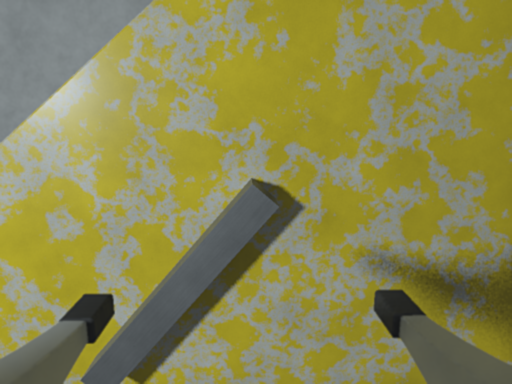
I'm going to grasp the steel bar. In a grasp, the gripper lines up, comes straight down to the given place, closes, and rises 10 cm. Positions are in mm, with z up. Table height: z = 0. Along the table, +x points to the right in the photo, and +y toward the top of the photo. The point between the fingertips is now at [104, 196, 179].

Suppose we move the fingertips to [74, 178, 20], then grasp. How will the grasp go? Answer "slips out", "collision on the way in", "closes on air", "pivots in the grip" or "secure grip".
pivots in the grip

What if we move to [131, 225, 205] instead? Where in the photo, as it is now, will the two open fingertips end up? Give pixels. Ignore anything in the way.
[173, 254] and [511, 251]

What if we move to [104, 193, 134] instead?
[149, 262] and [339, 260]
